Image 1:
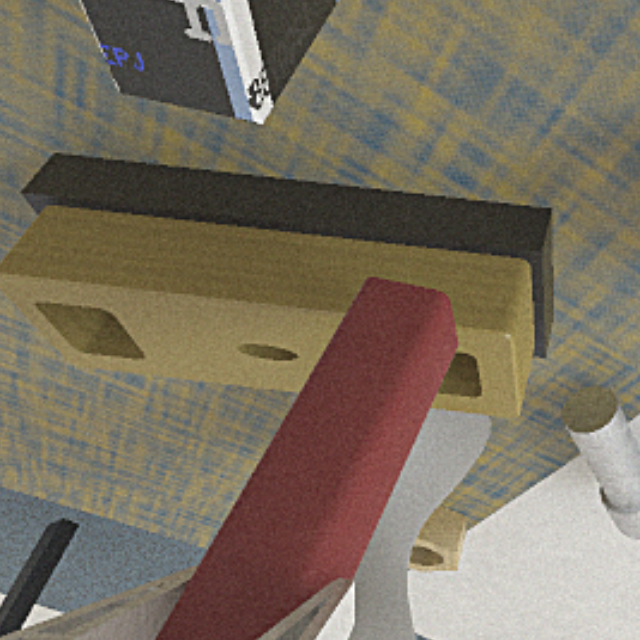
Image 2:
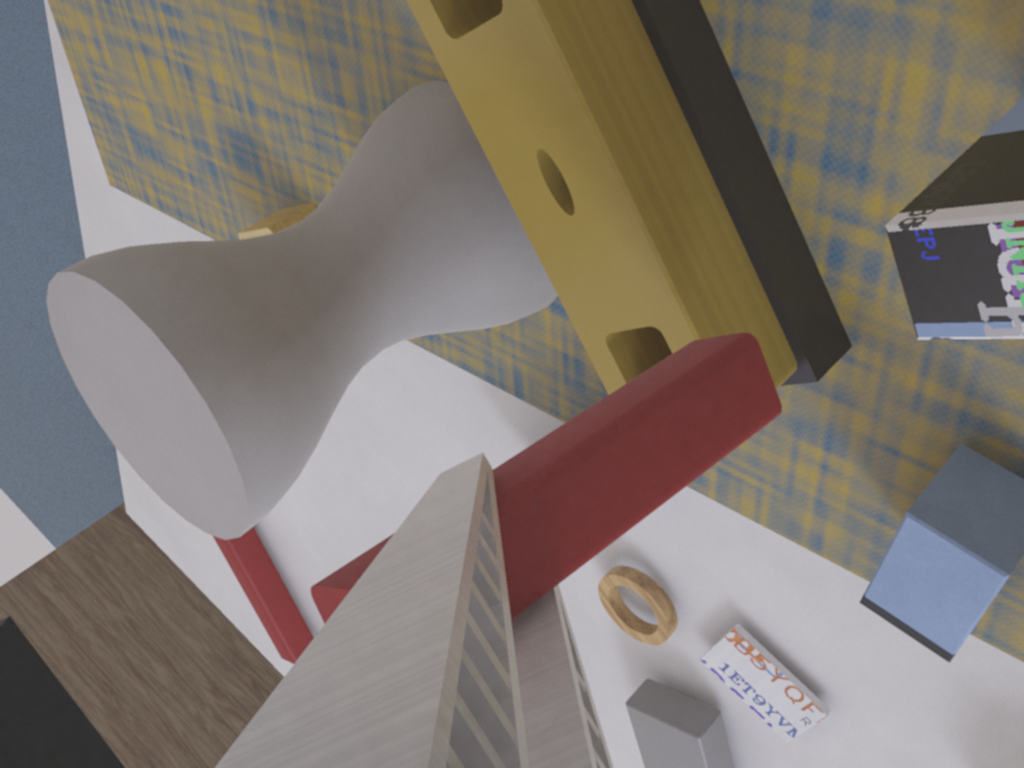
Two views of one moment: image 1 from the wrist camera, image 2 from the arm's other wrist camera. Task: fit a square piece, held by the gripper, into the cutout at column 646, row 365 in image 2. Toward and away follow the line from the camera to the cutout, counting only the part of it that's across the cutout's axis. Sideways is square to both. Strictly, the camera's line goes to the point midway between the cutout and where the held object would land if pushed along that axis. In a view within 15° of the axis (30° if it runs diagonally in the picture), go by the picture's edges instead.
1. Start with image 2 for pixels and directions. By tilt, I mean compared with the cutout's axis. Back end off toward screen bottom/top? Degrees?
Toward screen top, 6°
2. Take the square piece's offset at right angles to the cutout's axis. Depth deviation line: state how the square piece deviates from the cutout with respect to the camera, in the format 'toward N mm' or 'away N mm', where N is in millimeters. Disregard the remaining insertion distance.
toward 25 mm
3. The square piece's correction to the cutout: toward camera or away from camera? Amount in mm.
Away from camera, 25 mm.
